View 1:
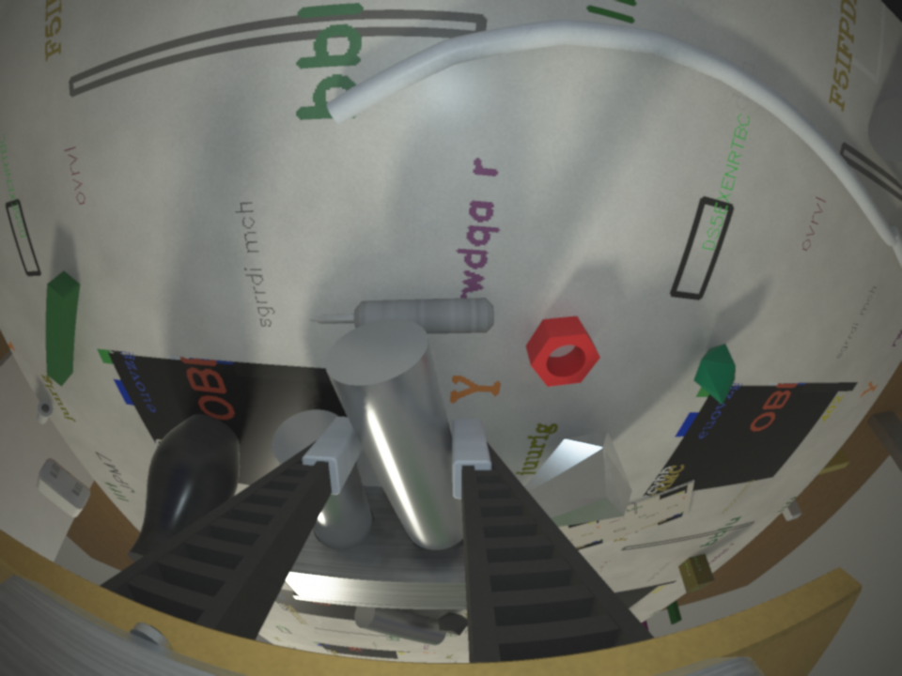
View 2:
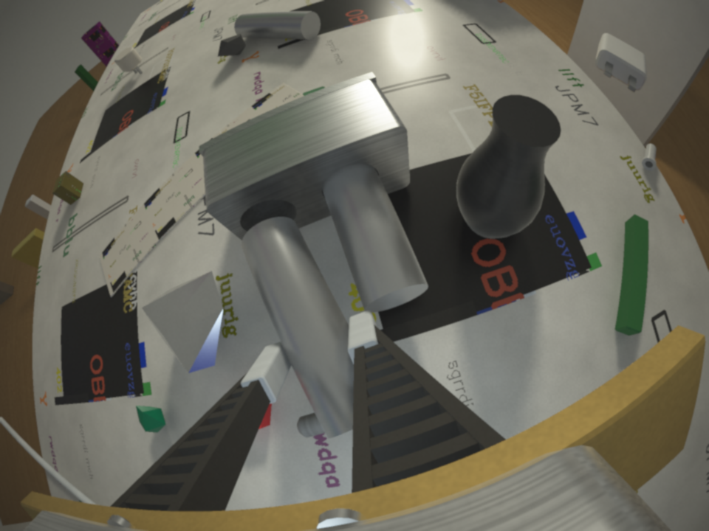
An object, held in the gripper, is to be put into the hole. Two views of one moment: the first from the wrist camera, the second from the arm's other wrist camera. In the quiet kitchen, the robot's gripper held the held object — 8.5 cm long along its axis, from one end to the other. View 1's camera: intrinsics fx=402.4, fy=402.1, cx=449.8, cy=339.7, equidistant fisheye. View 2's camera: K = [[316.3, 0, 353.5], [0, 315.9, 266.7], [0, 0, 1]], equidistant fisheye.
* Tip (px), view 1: (438,520)
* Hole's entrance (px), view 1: (438,525)
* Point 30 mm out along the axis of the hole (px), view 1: (437,487)
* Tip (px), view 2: (269,237)
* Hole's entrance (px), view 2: (268,217)
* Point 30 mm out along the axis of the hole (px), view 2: (282,274)
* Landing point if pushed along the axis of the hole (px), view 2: (264,213)
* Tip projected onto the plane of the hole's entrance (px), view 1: (439,534)
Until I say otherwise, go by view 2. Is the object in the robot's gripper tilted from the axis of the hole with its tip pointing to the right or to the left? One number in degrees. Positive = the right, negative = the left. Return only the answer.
-9
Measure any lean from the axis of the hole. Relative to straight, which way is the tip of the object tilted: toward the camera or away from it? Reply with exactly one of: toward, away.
away
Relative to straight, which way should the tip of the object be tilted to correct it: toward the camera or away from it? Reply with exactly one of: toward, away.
toward
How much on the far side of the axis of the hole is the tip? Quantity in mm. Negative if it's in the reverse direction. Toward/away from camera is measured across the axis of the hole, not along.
-4
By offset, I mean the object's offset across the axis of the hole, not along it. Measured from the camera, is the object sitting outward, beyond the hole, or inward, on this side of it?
Inward
